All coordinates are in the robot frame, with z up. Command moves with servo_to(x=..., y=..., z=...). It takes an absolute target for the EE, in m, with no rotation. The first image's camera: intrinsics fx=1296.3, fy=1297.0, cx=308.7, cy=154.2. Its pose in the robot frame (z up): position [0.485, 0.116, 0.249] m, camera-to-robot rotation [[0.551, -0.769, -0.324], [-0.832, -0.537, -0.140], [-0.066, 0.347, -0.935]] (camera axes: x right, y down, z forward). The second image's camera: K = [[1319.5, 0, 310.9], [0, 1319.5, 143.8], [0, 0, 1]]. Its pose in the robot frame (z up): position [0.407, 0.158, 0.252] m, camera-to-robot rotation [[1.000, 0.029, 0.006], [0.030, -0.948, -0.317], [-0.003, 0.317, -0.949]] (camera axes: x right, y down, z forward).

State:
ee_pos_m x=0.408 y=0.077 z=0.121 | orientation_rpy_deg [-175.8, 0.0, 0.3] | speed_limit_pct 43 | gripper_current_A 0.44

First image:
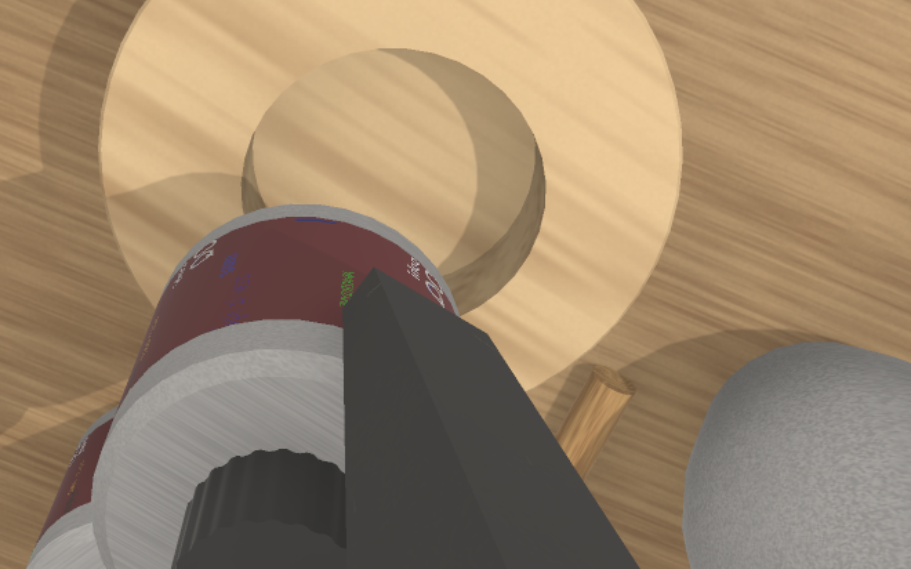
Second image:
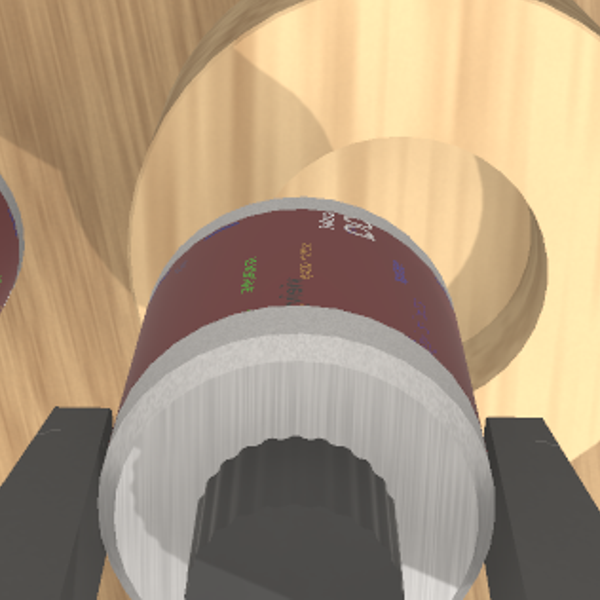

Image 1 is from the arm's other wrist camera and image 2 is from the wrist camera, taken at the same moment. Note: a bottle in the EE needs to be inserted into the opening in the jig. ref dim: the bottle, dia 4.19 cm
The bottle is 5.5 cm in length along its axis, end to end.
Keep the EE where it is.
servo_to(x=0.408, y=0.077, z=0.121)
